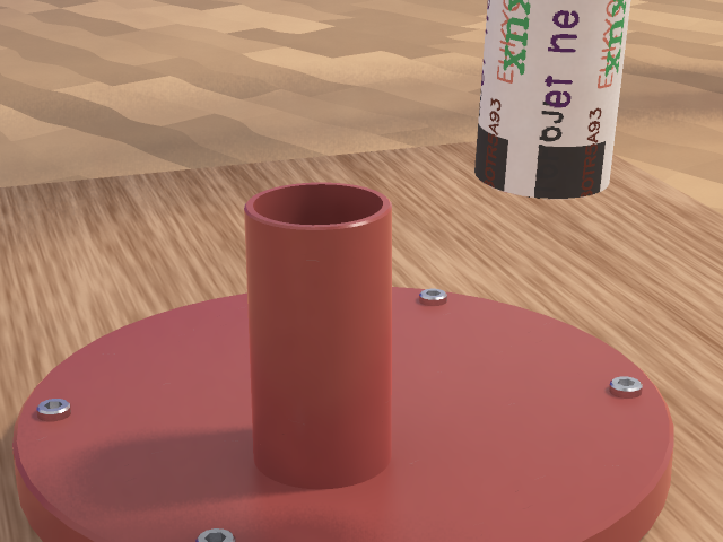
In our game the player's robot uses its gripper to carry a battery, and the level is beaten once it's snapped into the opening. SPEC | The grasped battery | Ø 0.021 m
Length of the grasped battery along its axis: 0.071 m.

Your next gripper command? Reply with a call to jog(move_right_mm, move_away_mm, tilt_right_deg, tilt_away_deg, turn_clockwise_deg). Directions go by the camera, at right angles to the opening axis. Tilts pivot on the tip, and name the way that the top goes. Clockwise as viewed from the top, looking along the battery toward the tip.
jog(-36.9, 23.2, -3, 2, 0)
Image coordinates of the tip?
(541, 178)
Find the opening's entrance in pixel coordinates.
(318, 203)
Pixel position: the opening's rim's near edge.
(313, 224)
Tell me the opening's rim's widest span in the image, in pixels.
130 px
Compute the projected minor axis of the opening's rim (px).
41 px
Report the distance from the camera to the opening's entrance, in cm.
24.7 cm
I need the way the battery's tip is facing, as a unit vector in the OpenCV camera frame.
[-0.04, 0.92, 0.39]
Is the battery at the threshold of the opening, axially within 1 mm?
No
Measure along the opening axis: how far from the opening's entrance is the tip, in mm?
12.2 mm
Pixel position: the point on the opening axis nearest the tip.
(316, 136)
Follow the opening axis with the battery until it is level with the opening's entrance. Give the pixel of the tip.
(538, 251)
